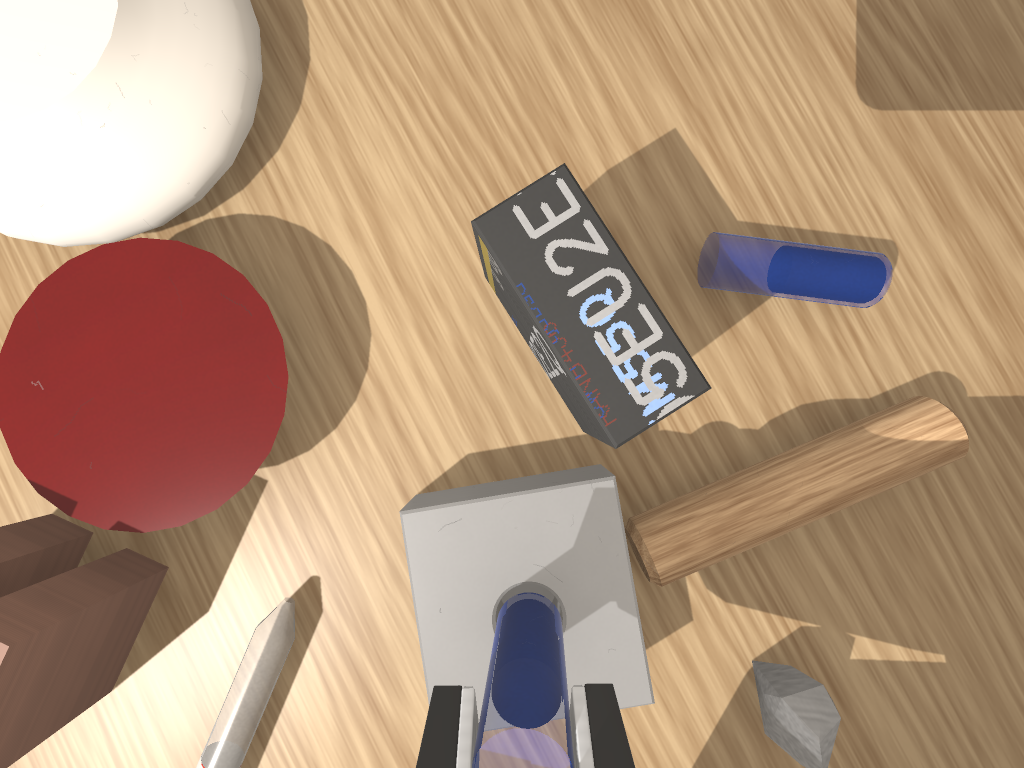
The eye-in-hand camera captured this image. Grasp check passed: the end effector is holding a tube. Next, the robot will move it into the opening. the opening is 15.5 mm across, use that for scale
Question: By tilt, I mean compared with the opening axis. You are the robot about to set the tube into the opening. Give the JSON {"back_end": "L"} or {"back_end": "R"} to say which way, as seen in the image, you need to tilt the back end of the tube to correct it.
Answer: {"back_end": "R"}
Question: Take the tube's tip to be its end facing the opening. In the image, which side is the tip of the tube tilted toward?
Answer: Right
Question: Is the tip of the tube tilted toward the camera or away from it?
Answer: toward
